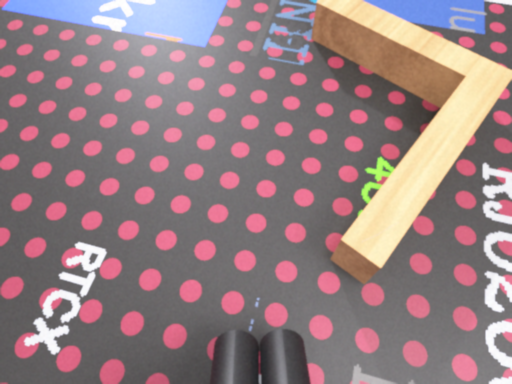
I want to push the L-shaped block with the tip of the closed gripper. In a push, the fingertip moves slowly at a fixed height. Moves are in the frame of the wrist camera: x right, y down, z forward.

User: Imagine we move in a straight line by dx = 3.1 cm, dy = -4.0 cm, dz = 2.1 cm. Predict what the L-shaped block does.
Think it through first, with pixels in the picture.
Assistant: The push goes from [259, 347] to [345, 211].
In the picture, it goes mostly up.
The center of mass is at [409, 108].
The push's line passes through the center of mass.
Pushing up, through the center of mass, slides it with almost no turn.
Answer: It slides along with almost no turn.
